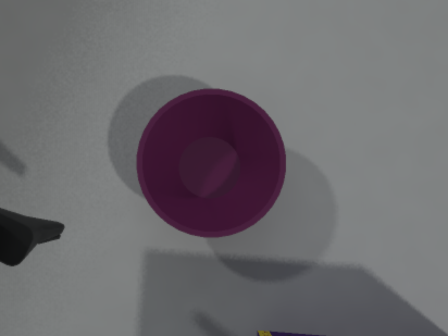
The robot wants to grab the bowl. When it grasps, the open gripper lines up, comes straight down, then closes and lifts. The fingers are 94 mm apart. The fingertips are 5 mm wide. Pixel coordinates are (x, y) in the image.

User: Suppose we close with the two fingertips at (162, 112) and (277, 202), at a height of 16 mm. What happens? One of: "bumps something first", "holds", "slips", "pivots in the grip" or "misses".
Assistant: holds
